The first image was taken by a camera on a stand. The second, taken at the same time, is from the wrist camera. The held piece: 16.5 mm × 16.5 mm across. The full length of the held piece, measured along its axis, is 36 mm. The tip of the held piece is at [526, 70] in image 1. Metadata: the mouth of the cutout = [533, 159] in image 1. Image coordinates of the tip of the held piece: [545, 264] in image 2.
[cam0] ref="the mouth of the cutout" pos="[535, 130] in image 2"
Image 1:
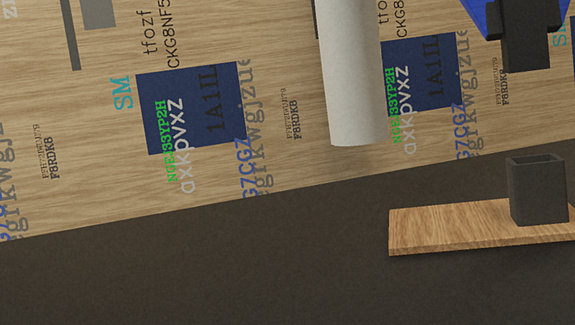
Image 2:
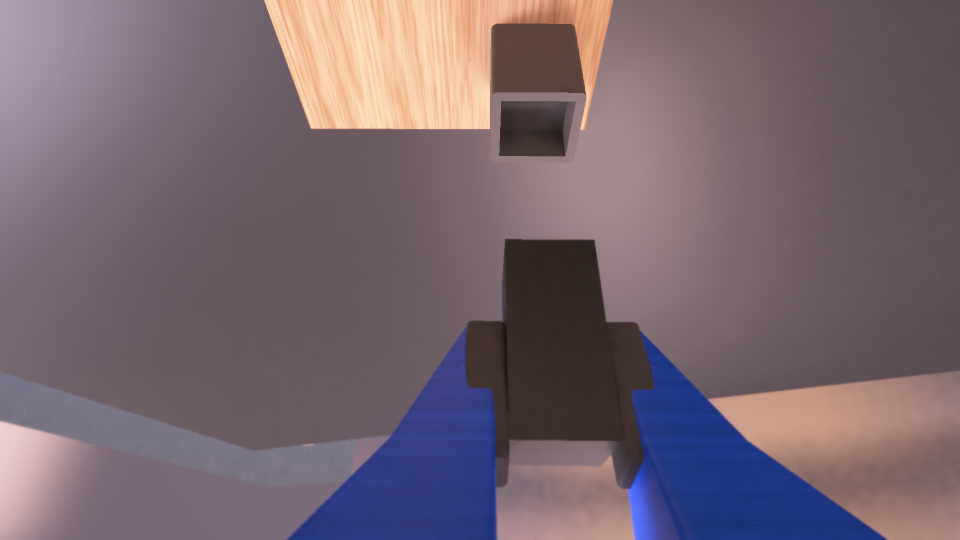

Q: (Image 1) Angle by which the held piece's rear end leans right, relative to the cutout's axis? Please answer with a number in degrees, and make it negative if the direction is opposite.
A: 0
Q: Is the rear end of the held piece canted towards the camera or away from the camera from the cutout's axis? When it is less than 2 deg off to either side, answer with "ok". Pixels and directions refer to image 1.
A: ok
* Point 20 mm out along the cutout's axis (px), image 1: [529, 114]
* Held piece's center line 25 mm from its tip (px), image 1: [521, 11]
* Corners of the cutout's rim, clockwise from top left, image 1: [510, 158], [549, 154], [558, 160], [517, 164]
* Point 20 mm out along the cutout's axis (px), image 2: [539, 192]
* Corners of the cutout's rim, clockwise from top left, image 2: [501, 100], [575, 101], [565, 156], [499, 156]
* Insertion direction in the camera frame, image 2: [0.01, -0.84, 0.55]
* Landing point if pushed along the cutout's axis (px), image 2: [535, 129]
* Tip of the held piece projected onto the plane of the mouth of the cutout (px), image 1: [533, 159]
